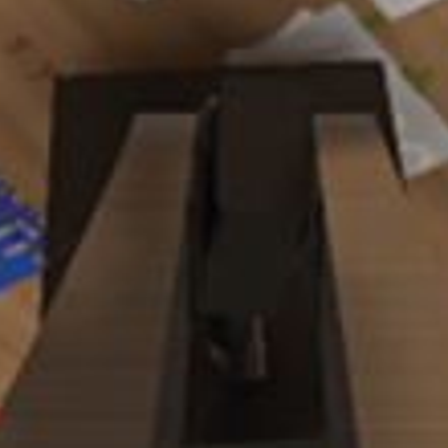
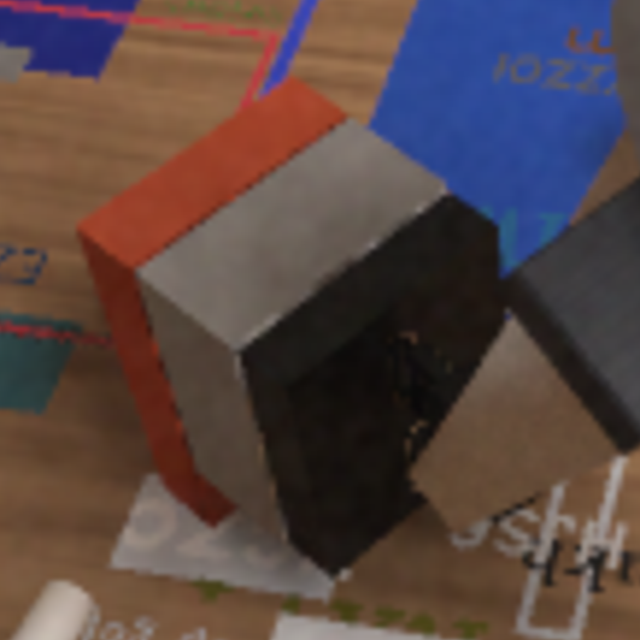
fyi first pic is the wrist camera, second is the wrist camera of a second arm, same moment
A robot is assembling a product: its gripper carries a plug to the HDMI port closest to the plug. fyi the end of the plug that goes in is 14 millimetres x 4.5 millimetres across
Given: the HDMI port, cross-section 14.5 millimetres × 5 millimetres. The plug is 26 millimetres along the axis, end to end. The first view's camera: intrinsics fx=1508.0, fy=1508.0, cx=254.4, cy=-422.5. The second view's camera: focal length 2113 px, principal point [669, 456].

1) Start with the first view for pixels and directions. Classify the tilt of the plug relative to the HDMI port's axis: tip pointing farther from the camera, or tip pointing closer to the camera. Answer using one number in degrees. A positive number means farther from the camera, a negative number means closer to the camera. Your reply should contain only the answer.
-1
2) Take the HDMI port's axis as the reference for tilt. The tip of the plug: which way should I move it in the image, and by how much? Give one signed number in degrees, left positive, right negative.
-9°
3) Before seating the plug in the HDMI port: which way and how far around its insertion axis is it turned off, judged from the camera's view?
clockwise 4°
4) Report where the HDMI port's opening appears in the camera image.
[233, 312]
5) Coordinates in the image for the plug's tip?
[226, 298]
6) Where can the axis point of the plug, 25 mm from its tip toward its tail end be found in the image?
[262, 149]
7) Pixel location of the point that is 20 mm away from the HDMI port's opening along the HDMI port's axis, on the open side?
[232, 198]
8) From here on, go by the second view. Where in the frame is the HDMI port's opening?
[406, 366]
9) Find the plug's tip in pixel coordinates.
[420, 372]
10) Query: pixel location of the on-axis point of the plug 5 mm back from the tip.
[438, 391]
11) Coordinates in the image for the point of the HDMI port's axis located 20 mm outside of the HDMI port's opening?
[494, 432]
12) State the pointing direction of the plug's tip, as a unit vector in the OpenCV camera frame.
[-0.62, -0.62, 0.47]
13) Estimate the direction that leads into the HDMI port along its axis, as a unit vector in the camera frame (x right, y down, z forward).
[-0.74, -0.53, 0.42]
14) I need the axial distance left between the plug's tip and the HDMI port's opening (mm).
2.5 mm
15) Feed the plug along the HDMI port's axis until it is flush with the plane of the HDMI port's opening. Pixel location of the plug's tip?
[409, 364]
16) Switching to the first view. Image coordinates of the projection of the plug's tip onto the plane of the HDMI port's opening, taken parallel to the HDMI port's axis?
[226, 311]
